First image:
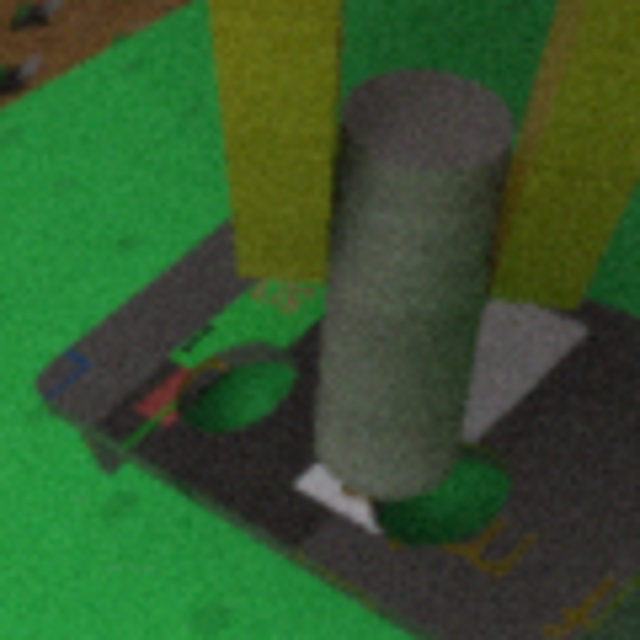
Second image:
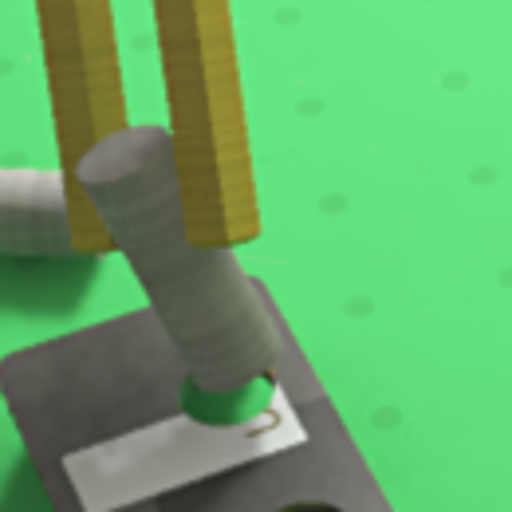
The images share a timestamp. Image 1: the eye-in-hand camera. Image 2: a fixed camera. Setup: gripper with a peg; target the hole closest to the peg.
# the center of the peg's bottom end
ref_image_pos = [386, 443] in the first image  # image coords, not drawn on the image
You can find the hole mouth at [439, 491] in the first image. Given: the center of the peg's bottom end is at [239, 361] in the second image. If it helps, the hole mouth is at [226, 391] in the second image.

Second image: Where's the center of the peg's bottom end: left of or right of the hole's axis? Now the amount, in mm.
Right, 4 mm

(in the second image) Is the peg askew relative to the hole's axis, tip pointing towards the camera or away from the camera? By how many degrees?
Towards, 14.4 degrees

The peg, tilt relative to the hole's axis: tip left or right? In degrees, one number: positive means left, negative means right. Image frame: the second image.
-15.7

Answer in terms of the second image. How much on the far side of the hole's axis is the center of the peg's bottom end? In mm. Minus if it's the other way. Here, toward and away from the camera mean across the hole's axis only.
-3
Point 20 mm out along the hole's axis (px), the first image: [398, 383]
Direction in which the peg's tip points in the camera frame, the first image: [-0.08, 0.73, 0.67]
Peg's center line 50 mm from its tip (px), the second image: [125, 157]
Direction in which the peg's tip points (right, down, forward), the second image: [0.34, 0.77, 0.55]
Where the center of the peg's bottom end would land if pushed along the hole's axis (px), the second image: [246, 397]
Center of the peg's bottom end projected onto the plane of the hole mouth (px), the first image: [408, 496]

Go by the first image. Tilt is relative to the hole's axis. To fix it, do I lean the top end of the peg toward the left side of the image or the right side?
Left side

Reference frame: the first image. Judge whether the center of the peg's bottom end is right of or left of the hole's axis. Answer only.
Left
